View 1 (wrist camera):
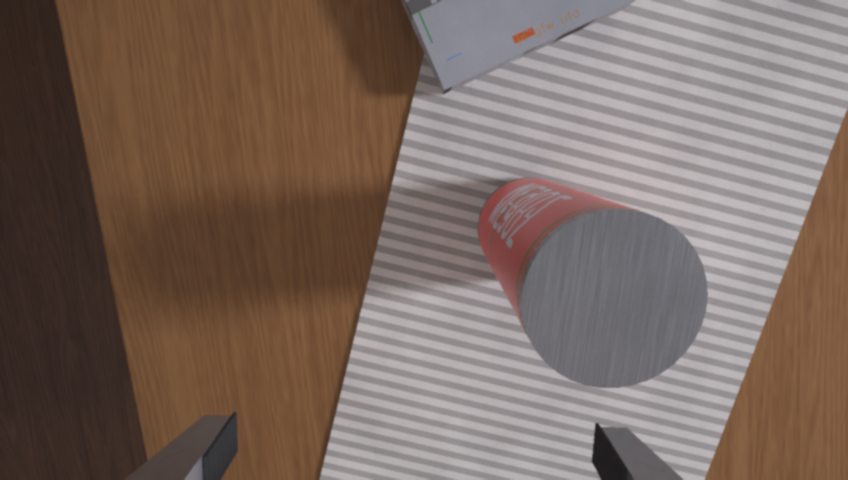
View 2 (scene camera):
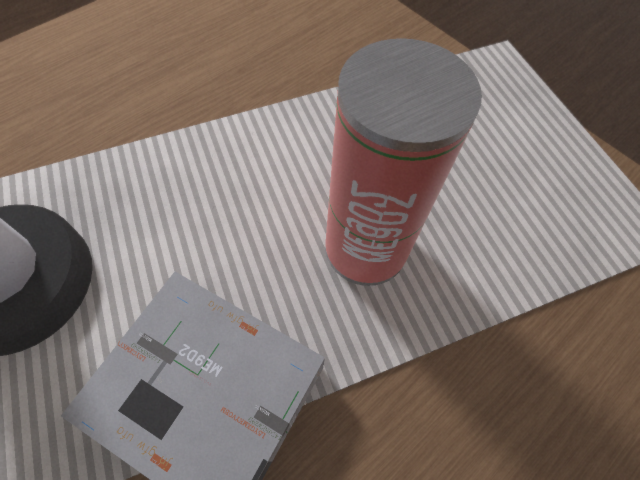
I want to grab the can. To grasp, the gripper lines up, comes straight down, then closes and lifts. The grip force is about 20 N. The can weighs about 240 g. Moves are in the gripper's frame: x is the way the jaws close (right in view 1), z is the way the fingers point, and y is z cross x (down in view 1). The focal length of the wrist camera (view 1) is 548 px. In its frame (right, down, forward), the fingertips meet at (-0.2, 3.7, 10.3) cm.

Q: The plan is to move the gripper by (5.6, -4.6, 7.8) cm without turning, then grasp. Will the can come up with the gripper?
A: No

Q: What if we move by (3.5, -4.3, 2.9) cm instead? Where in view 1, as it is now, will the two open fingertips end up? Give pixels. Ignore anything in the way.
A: (429, 195) and (723, 205)

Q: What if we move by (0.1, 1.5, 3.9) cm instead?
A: (293, 405) and (547, 413)

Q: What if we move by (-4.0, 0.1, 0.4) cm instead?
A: (41, 420) and (384, 430)
